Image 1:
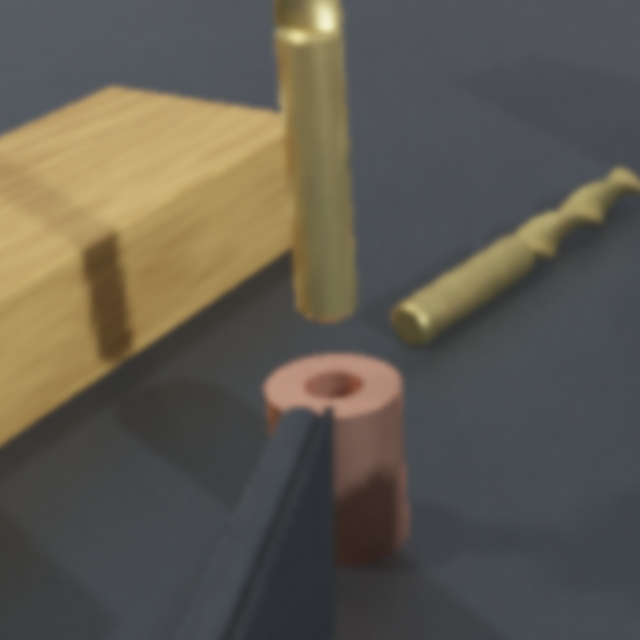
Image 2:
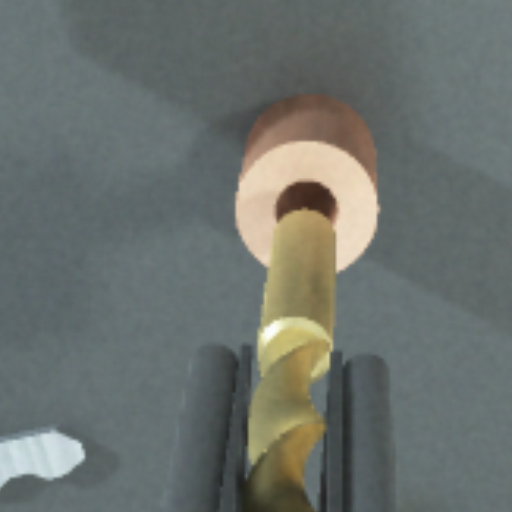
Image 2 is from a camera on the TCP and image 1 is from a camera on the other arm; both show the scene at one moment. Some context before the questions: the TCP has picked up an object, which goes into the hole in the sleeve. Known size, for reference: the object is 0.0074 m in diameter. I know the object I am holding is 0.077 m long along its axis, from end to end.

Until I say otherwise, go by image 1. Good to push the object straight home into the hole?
Yes. It's lined up and straight, so slide it straight in.
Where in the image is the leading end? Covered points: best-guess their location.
(327, 311)
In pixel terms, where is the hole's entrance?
(333, 385)
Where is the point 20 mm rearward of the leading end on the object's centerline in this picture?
(316, 152)
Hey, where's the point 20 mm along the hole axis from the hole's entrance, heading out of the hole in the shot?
(322, 235)
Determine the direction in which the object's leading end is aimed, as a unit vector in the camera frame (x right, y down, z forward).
[-0.01, 0.83, 0.55]
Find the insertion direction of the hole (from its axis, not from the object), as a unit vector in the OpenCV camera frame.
[0.00, 0.83, 0.55]
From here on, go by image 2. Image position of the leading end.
(304, 238)
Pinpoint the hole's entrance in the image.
(306, 211)
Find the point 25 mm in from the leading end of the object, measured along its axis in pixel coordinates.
(297, 319)
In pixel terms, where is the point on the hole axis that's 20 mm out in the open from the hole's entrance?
(303, 268)
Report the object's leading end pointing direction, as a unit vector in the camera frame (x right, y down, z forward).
[0.04, -0.45, 0.89]
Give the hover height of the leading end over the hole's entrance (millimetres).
10.3
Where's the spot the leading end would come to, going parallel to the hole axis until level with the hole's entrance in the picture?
(306, 210)
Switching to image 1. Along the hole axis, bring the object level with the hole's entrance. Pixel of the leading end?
(333, 385)
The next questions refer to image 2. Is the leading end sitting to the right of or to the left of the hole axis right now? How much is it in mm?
0.0 mm
